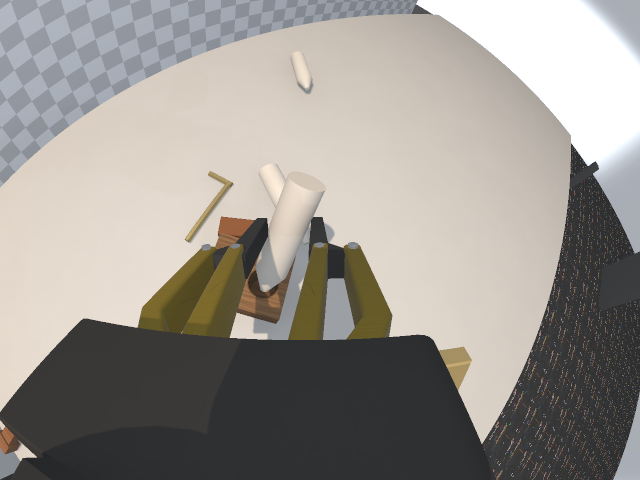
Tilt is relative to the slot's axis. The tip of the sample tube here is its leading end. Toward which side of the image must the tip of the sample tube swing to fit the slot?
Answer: Right
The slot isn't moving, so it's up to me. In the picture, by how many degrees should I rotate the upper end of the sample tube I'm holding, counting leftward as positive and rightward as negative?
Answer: 12°
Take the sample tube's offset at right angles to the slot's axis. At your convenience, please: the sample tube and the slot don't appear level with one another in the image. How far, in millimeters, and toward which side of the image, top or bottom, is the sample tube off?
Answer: Toward the bottom, 7 mm
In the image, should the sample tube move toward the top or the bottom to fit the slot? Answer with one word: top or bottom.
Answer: top
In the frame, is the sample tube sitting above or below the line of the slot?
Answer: Below
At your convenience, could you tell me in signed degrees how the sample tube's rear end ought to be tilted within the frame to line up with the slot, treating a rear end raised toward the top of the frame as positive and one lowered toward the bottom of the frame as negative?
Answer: -32°
